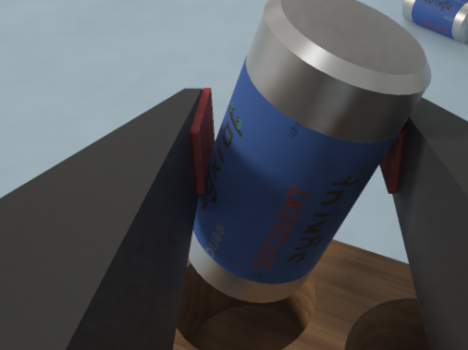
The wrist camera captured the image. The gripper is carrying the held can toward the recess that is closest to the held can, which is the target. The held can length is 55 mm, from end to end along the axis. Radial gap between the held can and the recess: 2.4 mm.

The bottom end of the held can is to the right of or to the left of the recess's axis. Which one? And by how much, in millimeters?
Right, 1.1 mm
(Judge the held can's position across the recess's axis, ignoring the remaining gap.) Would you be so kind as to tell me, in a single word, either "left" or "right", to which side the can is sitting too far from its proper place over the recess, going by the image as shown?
right
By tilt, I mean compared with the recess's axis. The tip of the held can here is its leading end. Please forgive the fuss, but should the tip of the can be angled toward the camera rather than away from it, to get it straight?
Yes
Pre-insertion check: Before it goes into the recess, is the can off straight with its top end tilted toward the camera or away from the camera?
Its top end is tilted 6° toward the camera.
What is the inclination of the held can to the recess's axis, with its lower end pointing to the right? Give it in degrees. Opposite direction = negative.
-19
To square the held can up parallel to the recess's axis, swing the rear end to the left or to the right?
Left
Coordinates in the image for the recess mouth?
(243, 294)
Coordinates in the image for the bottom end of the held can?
(246, 249)
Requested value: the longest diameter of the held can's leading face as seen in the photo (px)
113 px
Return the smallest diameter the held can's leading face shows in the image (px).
86 px
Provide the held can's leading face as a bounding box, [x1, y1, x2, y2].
[191, 206, 299, 299]
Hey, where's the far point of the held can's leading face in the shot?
(245, 207)
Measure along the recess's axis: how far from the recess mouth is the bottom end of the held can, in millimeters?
14.7 mm
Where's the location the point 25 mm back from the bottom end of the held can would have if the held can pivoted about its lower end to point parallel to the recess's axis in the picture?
(241, 155)
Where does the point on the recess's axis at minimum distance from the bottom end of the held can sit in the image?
(241, 249)
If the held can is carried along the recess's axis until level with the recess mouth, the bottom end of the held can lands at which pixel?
(248, 294)
